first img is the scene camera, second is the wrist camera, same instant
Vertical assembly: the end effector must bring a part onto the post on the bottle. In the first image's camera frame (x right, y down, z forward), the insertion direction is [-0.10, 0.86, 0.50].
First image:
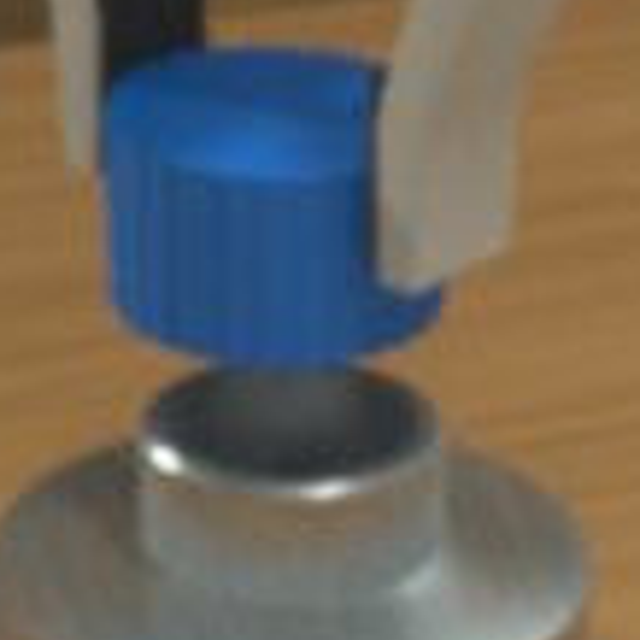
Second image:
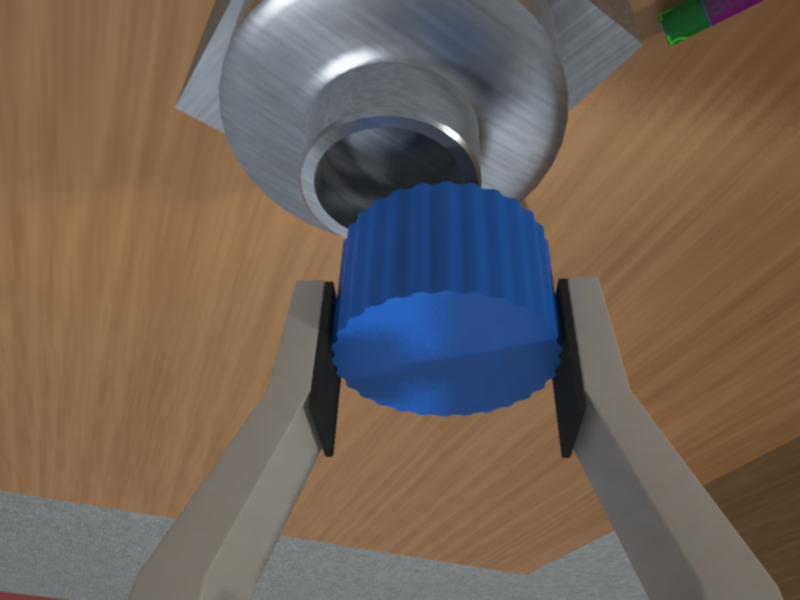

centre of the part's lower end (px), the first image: (277, 295)
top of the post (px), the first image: (292, 420)
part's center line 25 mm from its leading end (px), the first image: (277, 128)
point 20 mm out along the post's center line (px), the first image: (292, 287)
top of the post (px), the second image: (389, 188)
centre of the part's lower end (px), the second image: (444, 257)
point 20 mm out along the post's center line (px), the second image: (385, 256)
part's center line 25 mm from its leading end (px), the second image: (445, 351)
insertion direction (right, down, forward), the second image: [0.03, -0.79, 0.61]
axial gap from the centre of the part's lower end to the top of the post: 11 mm
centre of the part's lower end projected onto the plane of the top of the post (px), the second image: (444, 222)
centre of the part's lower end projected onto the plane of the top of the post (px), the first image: (277, 366)
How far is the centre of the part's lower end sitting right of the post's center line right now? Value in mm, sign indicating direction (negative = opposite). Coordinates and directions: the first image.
-2
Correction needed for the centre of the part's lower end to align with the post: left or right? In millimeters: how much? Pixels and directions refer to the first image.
right, 2 mm
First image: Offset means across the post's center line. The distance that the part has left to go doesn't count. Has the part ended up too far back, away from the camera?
Yes
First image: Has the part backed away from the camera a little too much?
Yes
